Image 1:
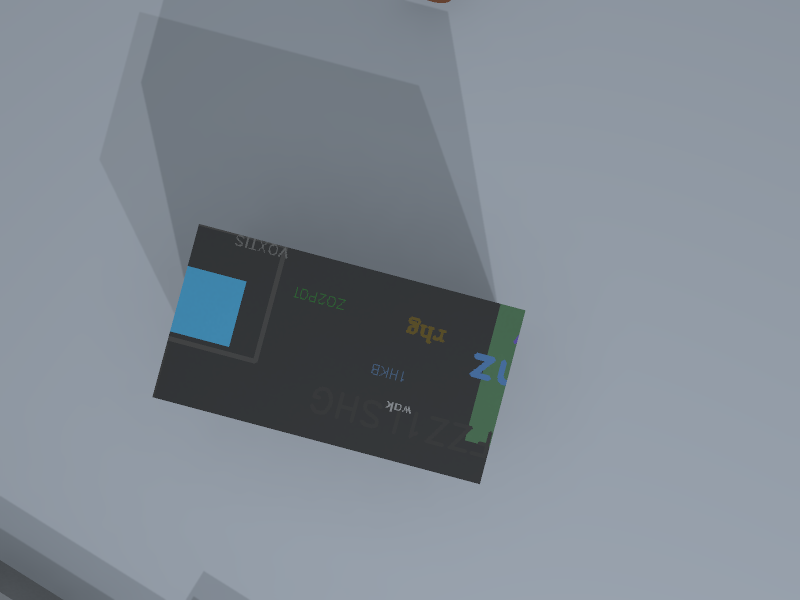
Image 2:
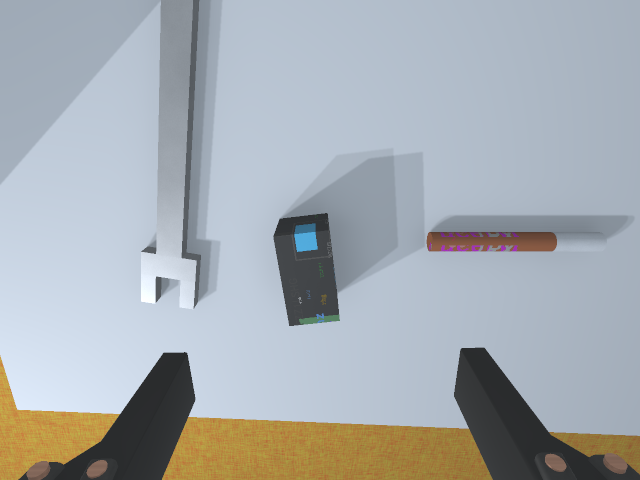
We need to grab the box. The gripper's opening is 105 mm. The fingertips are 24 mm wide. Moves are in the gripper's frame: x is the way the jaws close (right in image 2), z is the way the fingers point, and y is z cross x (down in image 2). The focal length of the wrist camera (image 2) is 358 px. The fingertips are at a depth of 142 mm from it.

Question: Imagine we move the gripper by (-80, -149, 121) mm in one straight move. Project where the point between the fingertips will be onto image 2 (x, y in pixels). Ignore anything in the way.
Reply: (175, 16)

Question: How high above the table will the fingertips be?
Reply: 49 mm

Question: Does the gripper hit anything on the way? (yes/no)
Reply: no

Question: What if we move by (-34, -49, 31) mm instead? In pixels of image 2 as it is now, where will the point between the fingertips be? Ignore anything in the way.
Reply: (241, 233)

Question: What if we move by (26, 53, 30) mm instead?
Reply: (373, 414)
